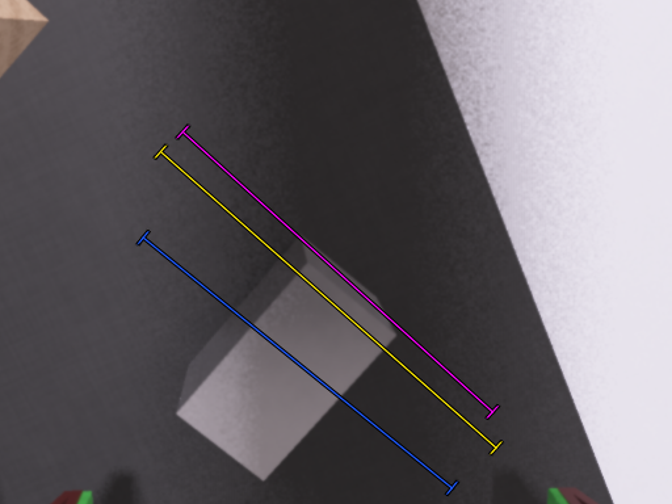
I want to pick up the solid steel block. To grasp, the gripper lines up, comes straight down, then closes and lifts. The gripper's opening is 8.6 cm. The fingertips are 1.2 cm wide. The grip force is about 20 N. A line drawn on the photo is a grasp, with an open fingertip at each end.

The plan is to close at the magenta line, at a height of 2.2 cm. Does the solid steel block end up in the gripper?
Yes
